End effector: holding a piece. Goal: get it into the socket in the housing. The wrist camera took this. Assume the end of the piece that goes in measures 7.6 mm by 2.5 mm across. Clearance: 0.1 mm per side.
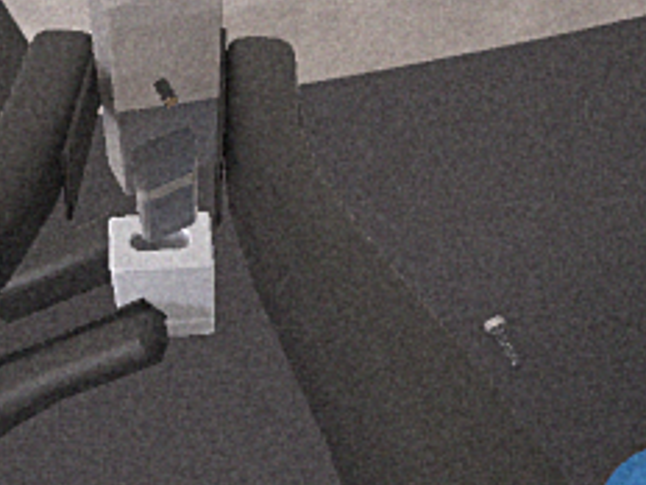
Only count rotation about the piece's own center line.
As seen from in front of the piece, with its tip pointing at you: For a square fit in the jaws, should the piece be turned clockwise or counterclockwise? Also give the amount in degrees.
30° counterclockwise
